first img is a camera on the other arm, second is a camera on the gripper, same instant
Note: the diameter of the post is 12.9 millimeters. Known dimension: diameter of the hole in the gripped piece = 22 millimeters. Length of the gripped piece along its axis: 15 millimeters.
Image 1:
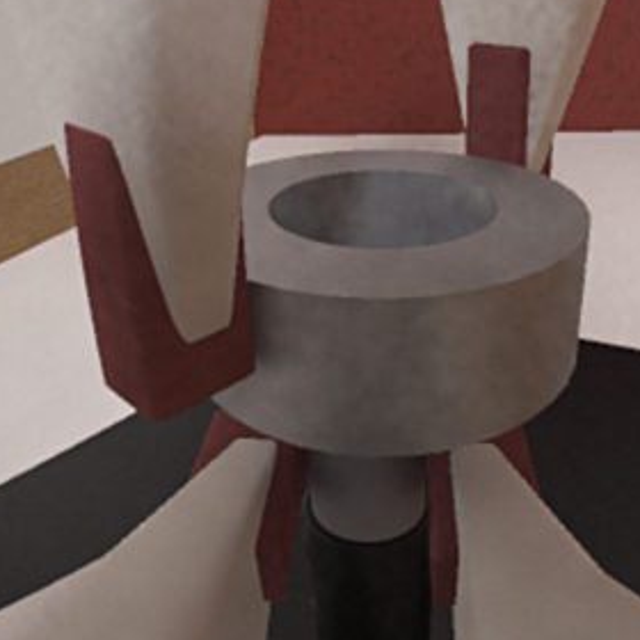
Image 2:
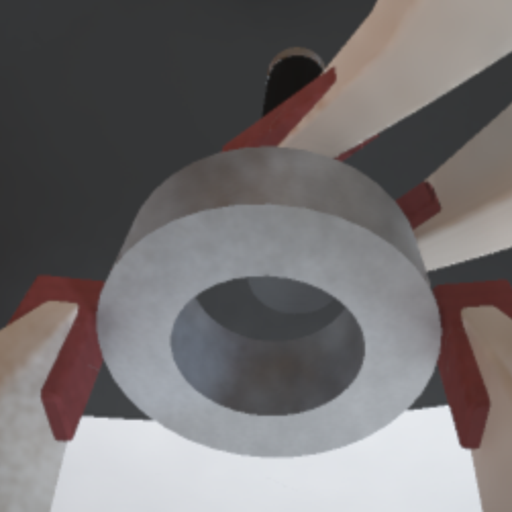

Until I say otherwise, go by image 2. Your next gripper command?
It's lined up and straight, so guide it straight on.
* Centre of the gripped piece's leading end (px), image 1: (383, 336)
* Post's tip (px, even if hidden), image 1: (364, 355)
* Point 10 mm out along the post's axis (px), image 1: (362, 266)
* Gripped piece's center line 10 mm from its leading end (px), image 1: (383, 248)
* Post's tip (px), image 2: (295, 276)
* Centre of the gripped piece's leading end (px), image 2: (271, 279)
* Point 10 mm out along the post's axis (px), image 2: (295, 323)
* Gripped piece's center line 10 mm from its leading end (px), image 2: (268, 327)
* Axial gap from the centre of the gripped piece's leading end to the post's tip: 1 mm
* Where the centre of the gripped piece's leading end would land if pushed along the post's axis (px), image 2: (272, 276)
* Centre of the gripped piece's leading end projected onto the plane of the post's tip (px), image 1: (383, 343)

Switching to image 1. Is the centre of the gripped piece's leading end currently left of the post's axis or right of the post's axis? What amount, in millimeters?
Right, 2 mm

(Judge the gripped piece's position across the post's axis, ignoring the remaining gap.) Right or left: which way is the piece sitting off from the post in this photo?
right
